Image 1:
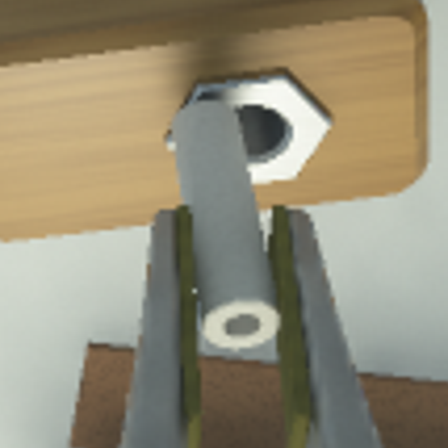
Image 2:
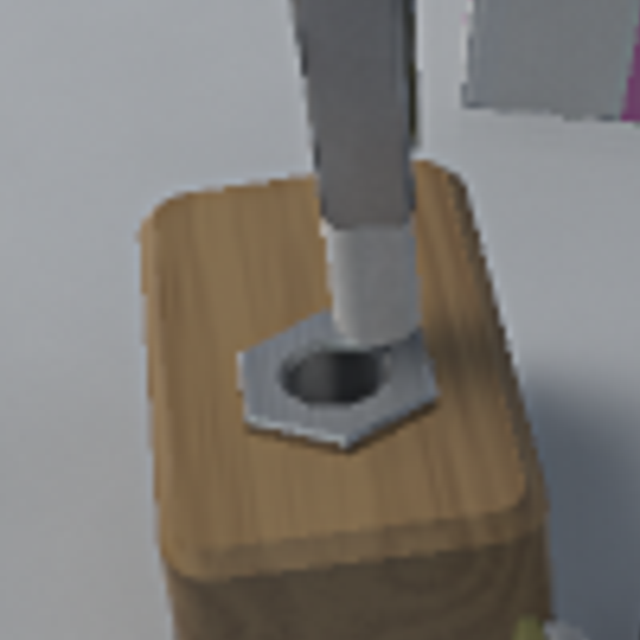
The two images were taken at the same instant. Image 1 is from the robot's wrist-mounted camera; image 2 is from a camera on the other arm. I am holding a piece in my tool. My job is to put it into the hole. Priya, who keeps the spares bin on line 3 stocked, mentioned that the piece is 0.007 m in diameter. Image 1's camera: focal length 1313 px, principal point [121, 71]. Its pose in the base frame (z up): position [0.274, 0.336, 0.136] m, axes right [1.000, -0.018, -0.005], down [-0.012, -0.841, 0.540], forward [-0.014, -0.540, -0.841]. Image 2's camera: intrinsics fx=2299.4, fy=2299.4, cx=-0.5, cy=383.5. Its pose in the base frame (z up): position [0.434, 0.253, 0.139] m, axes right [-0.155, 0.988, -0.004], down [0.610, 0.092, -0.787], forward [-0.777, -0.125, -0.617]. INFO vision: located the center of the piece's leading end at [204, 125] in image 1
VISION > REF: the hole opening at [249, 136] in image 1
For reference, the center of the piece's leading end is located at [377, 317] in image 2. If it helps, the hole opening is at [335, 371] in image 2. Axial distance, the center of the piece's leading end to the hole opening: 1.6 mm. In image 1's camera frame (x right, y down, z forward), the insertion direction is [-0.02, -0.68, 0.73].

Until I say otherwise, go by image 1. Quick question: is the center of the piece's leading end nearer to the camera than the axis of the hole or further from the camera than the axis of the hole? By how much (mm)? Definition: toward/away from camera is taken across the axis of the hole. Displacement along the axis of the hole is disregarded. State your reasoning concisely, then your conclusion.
Image 1: tip at [204, 125], hole at [249, 136]
Image 2: tip at [377, 317], hole at [335, 371]
Let g be the gap along the axis, d the offset away from image 1's camera, and s the offset to the right in image 1
s ≈ -4.4 mm
In image 1 it looks -1.6 mm out along the axis: 0.72 g + 0.69 d + 0.02 s = -1.6
In image 2 it looks 3.9 mm across the axis (right is positive): -1.0 d = 3.9
Solving: g = 1.6 mm, d = -3.9 mm
Final answer: Nearer, 3.9 mm
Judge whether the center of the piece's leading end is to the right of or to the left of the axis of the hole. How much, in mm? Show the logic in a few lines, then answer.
Tip at [204, 125], hole at [249, 136]
Gap along the axis ≈ 1.6 mm
Pushed straight in, it lands at [203, 114]
Its miss has a component of 42.8 px to the left
Scale that way ≈ 9.77 px/mm
Offset = 42.8 / 9.77 = 4.4 mm
Final answer: Left, 4.4 mm
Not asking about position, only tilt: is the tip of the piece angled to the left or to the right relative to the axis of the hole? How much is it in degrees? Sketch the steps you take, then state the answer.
Tip at [204, 125]
20 mm back along its center line: [233, 281]
If it were straight, that would be at [220, 283]
The difference has a component of 13.7 px to the right
At about 11.17 px/mm, that's 13.7 / 11.17 = 1.2 mm
Its rear end leans asin(1.2 / 20) = 3° that way, so its tip points to the left
Final answer: Left, 3°
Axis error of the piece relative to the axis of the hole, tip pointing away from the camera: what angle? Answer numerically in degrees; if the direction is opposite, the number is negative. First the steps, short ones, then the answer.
Tip at [204, 125]
20 mm back along its center line: [233, 281]
If it were straight, that would be at [220, 283]
The difference has a component of 0.4 px nearer to the camera
At about 6.92 px/mm, that's 0.4 / 6.92 = 0.1 mm
Its rear end leans asin(0.1 / 20) = 0° that way
Final answer: 0
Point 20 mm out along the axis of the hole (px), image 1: [269, 291]
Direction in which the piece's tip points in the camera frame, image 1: [-0.08, -0.67, 0.74]
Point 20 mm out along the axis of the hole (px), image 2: [310, 164]
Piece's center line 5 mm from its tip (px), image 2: [372, 270]
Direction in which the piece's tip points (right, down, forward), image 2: [0.18, 0.74, 0.65]
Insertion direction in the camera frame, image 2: [0.18, 0.77, 0.61]
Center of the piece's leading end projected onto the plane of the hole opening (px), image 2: [379, 332]
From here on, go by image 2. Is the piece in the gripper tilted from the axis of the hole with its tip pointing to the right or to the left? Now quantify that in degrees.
0°
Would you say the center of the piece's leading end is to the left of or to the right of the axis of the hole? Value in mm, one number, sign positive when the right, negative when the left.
3.9
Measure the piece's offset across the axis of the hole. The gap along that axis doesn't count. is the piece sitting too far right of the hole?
yes
